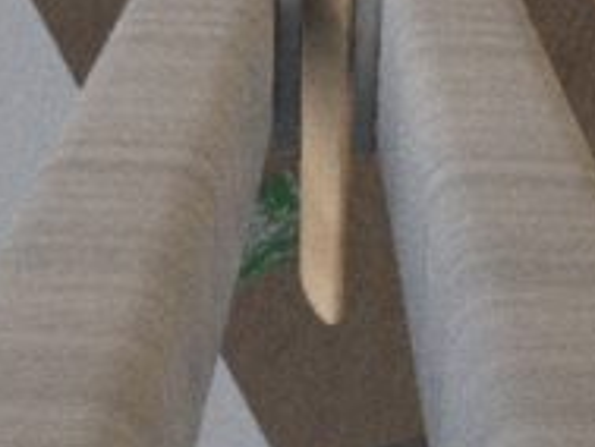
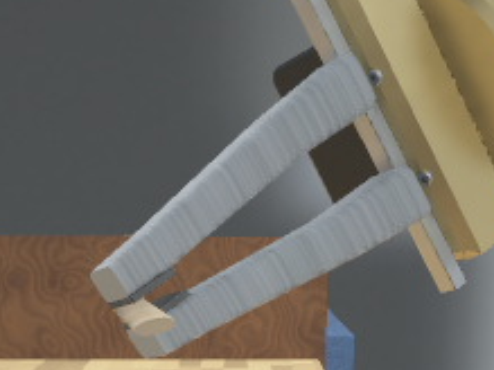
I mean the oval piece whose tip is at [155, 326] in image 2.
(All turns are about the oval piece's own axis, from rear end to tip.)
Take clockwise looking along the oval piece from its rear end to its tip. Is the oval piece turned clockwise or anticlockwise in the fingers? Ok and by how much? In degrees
Anticlockwise, 19.2 degrees
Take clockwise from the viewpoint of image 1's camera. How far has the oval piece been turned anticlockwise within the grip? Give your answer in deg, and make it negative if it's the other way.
19.2
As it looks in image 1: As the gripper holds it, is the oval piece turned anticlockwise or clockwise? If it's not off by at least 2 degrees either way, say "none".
Anticlockwise
